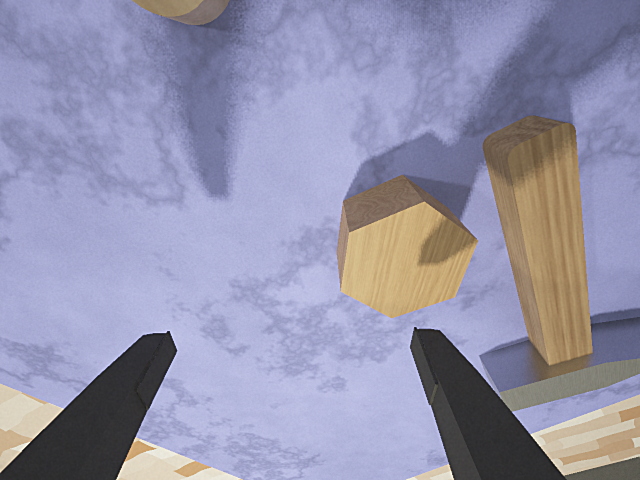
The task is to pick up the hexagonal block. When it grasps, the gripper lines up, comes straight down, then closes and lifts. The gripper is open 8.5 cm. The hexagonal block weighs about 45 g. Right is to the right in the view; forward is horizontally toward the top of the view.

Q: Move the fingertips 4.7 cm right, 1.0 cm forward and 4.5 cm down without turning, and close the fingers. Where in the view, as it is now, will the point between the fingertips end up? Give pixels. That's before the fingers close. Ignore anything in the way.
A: [397, 246]

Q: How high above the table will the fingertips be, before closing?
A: 1.4 cm

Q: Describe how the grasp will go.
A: It's held firmly, and lifts cleanly.

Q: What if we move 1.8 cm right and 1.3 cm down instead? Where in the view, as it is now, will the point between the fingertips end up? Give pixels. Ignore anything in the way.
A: [341, 311]

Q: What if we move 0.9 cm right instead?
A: [316, 338]

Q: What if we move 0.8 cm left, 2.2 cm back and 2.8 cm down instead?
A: [281, 323]

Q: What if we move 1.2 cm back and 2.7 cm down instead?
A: [298, 310]

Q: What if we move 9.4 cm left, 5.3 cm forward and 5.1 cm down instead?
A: [69, 153]

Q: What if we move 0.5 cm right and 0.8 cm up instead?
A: [305, 359]

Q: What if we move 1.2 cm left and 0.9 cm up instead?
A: [254, 361]

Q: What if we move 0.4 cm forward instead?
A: [292, 331]
